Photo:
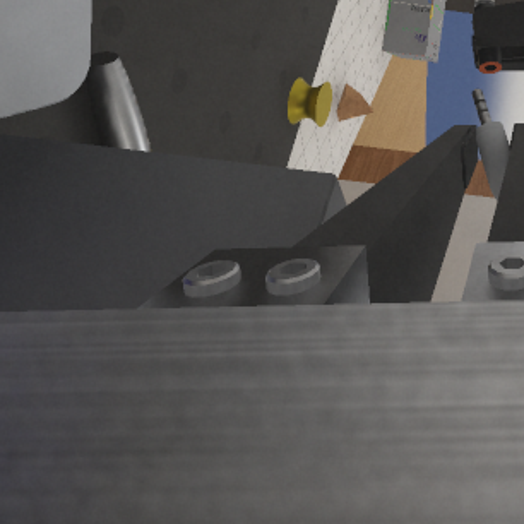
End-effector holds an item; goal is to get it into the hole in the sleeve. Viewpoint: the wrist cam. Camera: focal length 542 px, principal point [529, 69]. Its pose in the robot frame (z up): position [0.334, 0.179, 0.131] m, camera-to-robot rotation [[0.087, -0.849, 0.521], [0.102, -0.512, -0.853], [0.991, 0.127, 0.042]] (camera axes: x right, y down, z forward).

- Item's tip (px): [476, 90]
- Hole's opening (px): [490, 67]
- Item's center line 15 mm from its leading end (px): [489, 131]
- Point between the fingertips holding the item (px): [496, 141]
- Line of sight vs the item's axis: 62°
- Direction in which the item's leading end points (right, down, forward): [-0.31, -0.82, 0.48]
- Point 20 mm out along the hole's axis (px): [495, 121]
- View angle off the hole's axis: 59°
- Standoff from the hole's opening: 10.9 mm
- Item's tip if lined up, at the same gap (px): [493, 96]
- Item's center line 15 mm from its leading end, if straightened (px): [479, 133]
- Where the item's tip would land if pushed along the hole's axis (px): [474, 61]
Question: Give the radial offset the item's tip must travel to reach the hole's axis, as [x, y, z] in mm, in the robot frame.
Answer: [1.1, -4.6, 5.4]
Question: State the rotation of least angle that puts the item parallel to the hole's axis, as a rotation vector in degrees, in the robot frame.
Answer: [0, -11, 1]
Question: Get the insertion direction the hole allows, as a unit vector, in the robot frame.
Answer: [0.98, 0.00, -0.20]
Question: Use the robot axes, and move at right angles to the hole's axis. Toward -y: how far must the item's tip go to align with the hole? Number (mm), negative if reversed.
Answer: 4.6
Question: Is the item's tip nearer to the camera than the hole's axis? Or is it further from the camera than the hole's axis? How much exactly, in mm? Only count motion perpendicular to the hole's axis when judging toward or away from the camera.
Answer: 4.9 mm nearer
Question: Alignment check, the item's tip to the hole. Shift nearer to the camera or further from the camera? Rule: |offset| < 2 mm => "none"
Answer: Further
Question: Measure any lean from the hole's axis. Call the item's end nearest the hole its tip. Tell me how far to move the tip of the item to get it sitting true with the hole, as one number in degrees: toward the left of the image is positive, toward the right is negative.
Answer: -11°
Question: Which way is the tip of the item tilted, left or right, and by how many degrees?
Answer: Left, 11 degrees
